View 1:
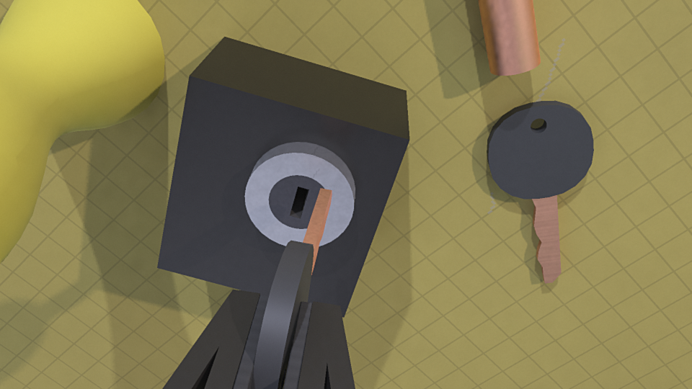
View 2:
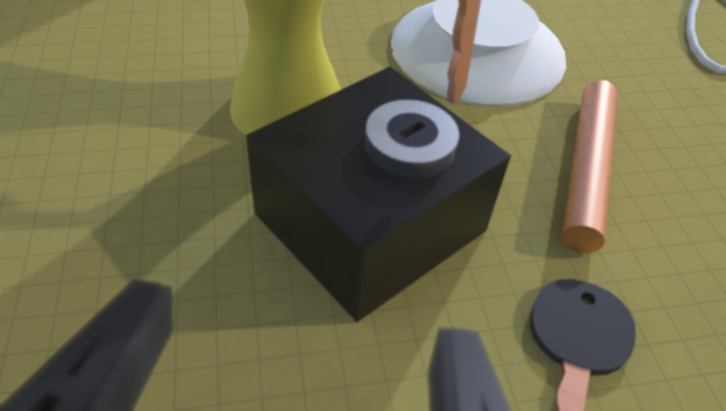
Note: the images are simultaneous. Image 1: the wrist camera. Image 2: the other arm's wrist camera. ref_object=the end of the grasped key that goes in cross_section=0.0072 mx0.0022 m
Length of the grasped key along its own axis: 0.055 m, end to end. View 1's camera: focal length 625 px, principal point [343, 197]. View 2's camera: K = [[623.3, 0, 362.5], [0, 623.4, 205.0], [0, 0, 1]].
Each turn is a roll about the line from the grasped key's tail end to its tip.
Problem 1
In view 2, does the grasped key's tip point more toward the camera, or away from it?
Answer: Away
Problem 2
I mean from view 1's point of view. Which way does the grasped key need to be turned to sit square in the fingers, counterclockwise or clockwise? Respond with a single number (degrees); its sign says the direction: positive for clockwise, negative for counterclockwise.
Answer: 0
